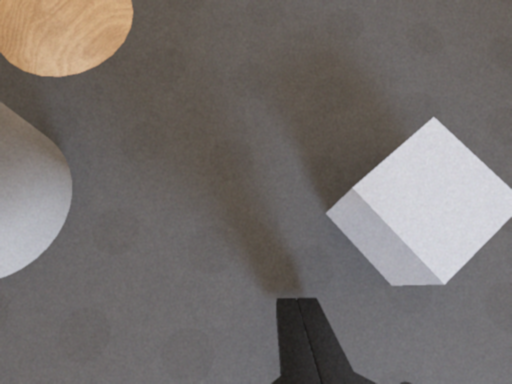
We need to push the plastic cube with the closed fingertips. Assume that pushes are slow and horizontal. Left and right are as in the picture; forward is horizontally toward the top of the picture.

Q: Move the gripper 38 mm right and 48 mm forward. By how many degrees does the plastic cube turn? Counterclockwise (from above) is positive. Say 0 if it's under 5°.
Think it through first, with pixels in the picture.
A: The push goes from [296, 308] to [379, 193].
In the picture, it goes mostly up.
The center of mass is at [411, 208]. Projected to the push's height, it's at [396, 215].
The push's line passes left of the center of mass.
Pushing up, left of the center of mass, turns it clockwise.
Answer: -24
